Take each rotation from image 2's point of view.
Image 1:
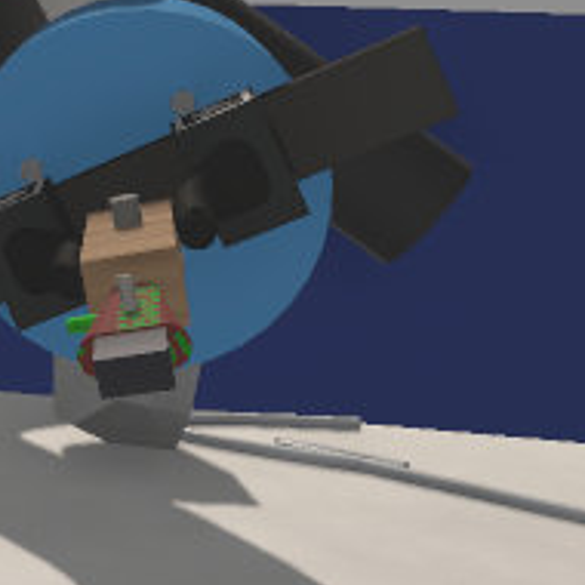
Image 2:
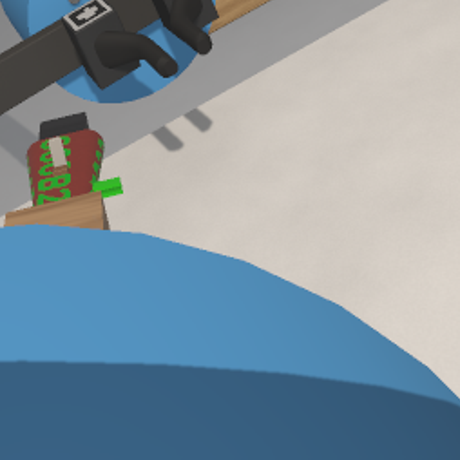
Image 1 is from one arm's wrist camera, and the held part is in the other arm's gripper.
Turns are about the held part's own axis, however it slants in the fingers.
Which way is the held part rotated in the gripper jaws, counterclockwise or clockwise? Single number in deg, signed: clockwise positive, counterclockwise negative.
-13
